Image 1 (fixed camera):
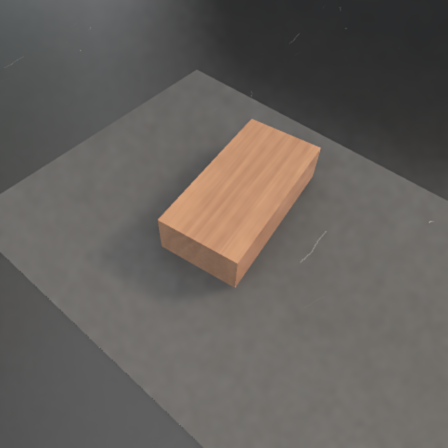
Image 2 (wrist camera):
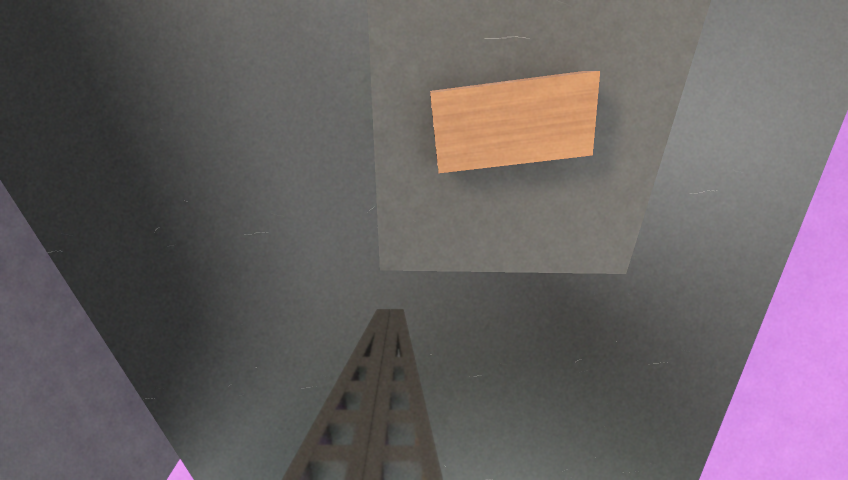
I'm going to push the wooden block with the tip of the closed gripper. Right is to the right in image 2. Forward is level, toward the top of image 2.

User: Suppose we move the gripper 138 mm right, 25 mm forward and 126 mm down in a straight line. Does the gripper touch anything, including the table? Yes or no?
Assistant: No
